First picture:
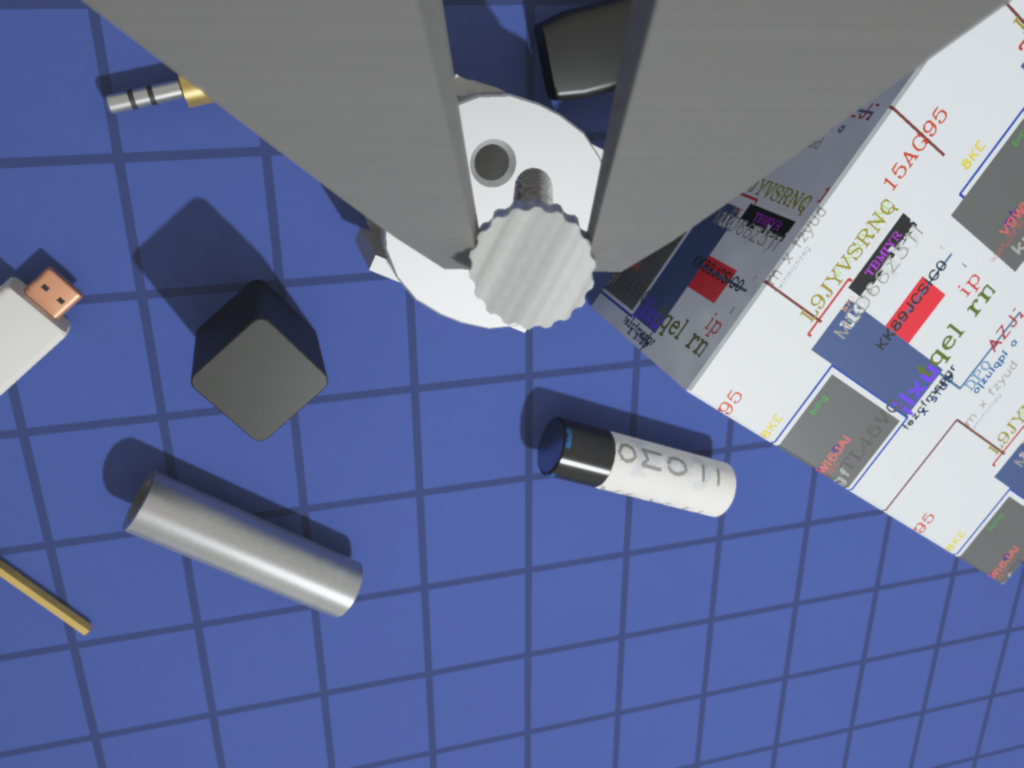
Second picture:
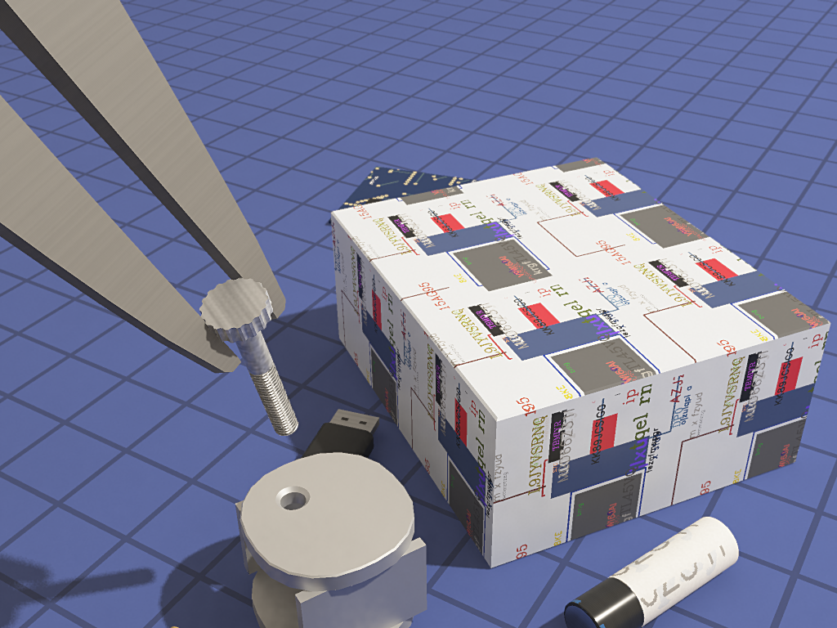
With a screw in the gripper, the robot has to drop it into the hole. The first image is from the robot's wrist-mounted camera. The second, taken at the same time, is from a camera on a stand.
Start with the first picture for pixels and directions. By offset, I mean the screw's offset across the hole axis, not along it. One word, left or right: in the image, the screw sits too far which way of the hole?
right

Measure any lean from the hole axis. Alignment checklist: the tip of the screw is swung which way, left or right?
right

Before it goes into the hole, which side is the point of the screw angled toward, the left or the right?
It's angled toward the right.

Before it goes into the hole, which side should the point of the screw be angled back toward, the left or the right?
It should be angled back toward the left.
